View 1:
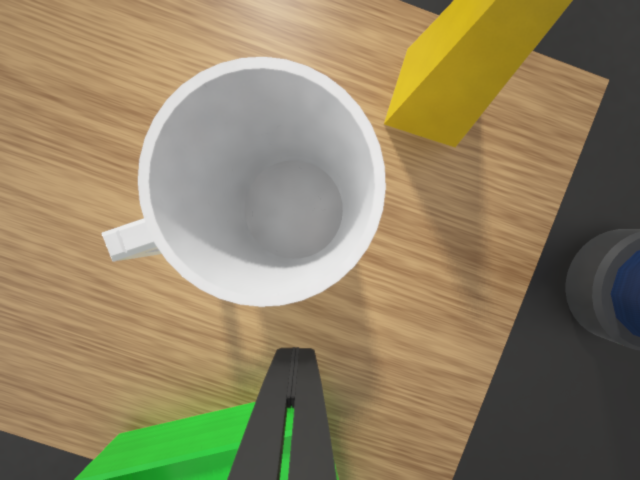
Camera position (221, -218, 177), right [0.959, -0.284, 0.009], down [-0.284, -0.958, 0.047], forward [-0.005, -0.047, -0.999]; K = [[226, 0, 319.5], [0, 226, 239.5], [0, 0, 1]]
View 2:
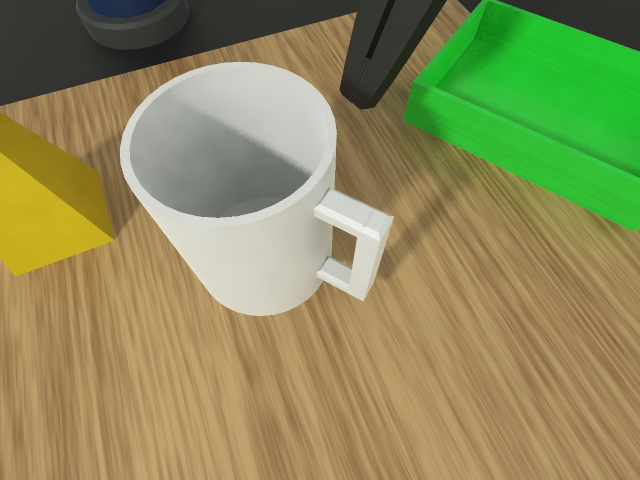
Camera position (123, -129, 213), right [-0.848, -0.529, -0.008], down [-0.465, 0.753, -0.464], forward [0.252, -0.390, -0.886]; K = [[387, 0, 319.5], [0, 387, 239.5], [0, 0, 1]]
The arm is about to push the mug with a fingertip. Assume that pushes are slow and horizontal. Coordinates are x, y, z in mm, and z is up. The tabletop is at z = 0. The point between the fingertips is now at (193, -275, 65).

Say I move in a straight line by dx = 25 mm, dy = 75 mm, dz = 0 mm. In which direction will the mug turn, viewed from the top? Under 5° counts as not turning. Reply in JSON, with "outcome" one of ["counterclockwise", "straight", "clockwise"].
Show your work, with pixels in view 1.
The push goes from (296, 352) to (301, 196).
In view 1, it goes mostly up.
The center of mass is at (276, 207). Projected to the push's height, it's at (269, 203).
The push's line passes right of the center of mass.
Pushing up, right of the center of mass, turns it counterclockwise.
Answer: {"outcome": "counterclockwise"}

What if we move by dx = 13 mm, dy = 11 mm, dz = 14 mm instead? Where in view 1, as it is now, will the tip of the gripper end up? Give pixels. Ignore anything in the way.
(313, 338)

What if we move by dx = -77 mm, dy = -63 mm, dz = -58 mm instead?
(233, 415)
